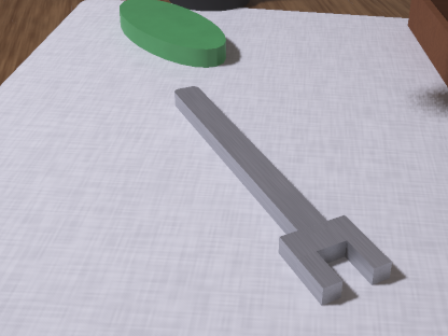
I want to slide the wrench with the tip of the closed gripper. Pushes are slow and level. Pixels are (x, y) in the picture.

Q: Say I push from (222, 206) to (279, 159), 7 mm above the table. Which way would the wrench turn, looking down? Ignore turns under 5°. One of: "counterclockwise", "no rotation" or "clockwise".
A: no rotation
